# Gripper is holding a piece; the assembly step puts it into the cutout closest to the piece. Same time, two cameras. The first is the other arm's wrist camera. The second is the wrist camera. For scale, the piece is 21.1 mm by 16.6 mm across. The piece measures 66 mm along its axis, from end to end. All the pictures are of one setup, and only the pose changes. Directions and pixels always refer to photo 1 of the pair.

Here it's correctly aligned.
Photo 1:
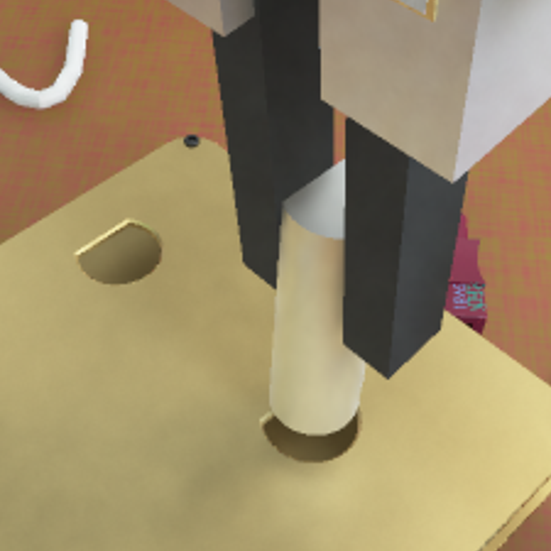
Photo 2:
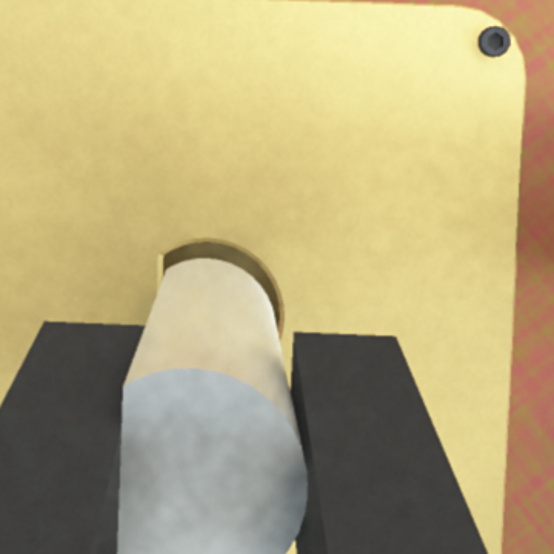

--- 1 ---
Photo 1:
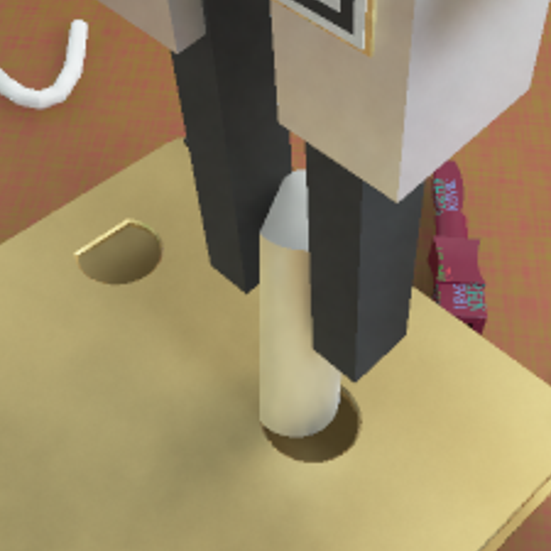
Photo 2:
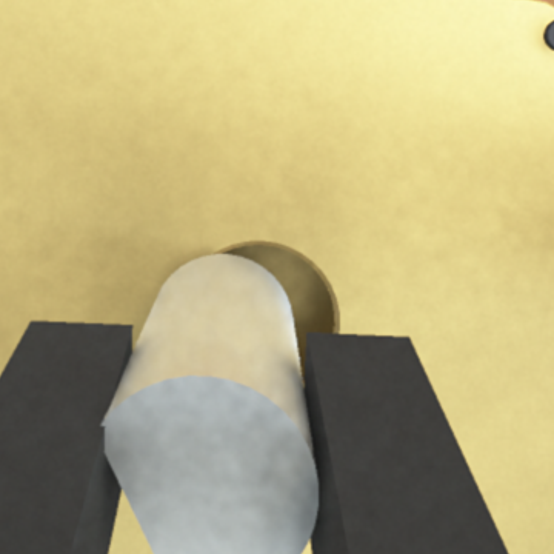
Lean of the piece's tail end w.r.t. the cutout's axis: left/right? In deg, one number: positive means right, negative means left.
-1.8
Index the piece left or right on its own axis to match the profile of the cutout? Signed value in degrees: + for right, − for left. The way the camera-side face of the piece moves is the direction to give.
-27.5
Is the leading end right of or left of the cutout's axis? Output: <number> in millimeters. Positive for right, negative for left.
-4.3
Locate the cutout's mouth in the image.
[310, 417]
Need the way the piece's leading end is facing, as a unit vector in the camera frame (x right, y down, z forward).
[0.04, 0.65, 0.76]

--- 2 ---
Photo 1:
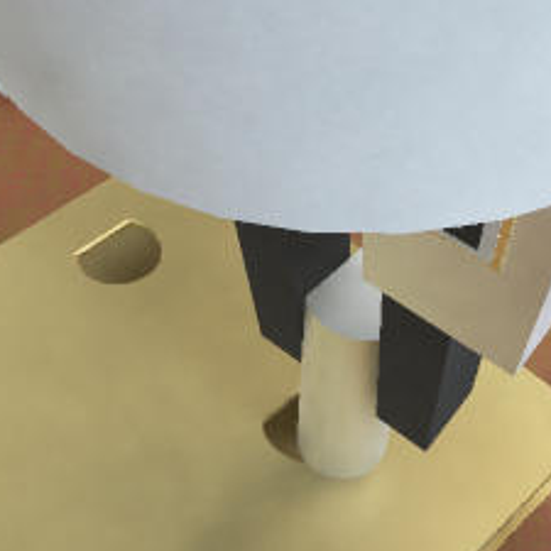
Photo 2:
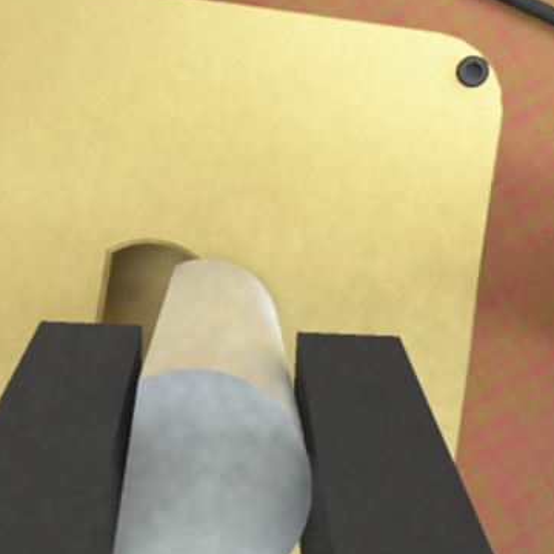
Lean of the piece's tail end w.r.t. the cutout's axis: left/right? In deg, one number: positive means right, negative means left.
-0.9
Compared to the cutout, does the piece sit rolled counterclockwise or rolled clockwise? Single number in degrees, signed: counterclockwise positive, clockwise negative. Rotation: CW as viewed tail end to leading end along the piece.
0.2
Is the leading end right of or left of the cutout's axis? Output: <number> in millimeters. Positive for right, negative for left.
7.8
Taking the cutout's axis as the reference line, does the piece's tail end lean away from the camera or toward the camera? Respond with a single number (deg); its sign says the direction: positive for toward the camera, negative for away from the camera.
7.8
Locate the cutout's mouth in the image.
[310, 417]
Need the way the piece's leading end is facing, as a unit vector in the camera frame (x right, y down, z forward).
[0.06, 0.54, 0.84]

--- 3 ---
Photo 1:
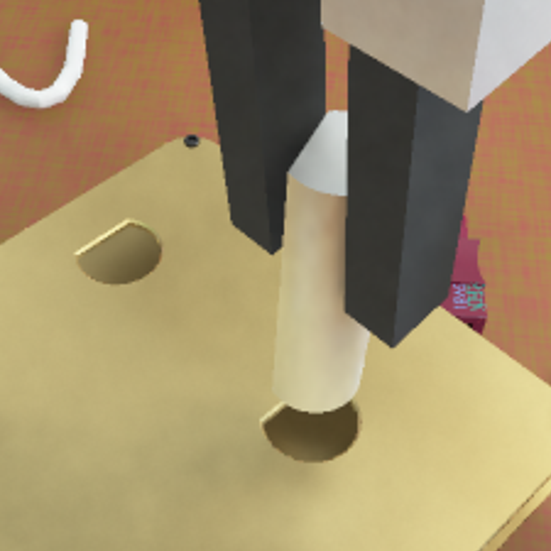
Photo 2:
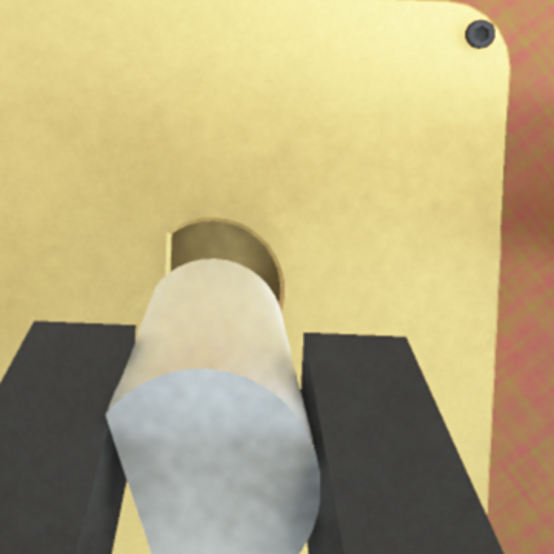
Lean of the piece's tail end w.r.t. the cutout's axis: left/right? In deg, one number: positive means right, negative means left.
0.0
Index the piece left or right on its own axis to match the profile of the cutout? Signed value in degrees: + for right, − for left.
-20.1
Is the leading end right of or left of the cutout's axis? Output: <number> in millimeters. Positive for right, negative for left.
-0.7
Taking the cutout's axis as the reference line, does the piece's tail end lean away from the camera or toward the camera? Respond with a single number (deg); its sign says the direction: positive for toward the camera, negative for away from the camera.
0.0
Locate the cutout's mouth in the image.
[310, 417]
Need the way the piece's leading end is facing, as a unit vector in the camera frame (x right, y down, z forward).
[0.01, 0.65, 0.76]

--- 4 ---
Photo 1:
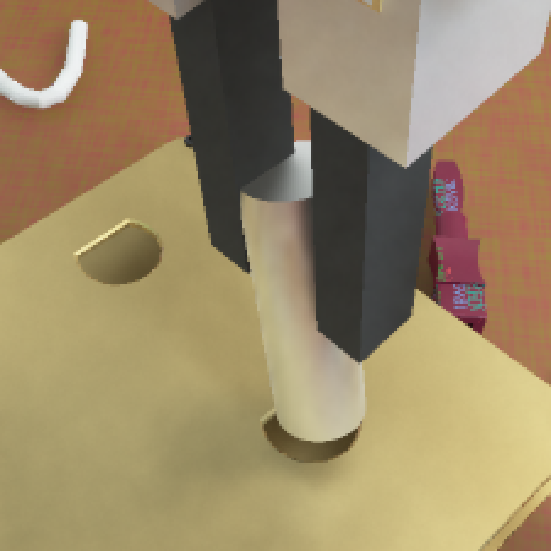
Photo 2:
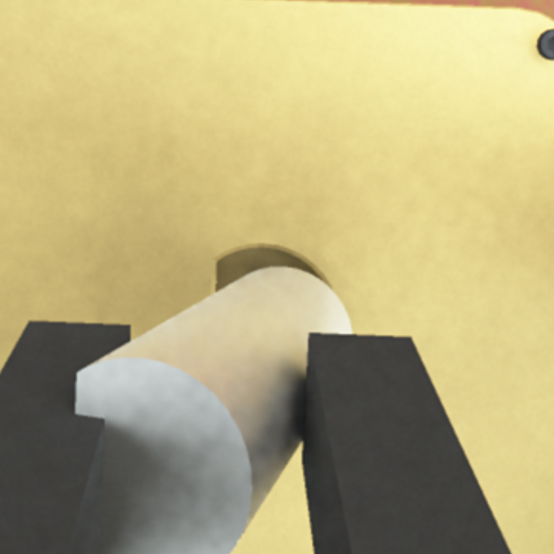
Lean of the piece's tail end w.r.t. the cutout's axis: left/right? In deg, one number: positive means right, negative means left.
-10.7
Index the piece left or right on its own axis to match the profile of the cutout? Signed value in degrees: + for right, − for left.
0.0
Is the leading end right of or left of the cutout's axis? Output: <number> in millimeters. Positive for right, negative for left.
2.0
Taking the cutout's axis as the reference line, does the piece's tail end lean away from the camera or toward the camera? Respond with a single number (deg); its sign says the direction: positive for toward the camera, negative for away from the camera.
-9.1
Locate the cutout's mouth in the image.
[310, 417]
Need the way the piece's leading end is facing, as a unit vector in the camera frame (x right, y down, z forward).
[0.17, 0.77, 0.62]
